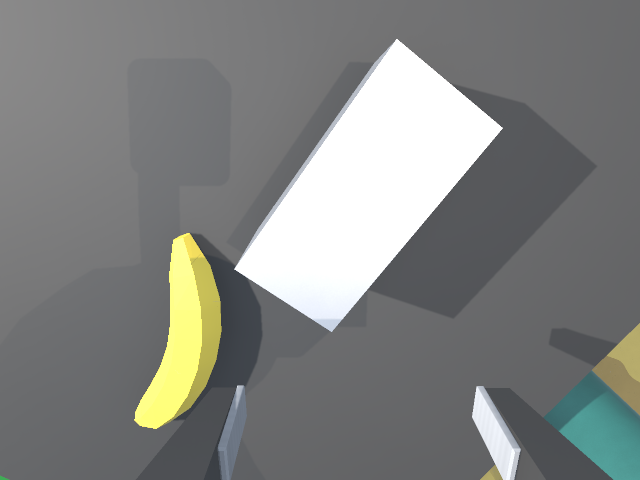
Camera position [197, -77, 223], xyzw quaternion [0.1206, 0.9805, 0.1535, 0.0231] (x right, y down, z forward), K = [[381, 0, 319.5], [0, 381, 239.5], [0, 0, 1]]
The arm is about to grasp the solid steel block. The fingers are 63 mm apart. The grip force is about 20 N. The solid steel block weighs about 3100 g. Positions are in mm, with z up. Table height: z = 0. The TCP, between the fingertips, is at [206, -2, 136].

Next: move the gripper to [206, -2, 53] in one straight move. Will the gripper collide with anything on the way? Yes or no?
Yes

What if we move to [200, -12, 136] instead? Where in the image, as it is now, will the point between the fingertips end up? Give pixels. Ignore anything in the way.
[372, 364]

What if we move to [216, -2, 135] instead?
[321, 403]

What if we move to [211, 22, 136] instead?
[359, 468]

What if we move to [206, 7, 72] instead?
[350, 314]
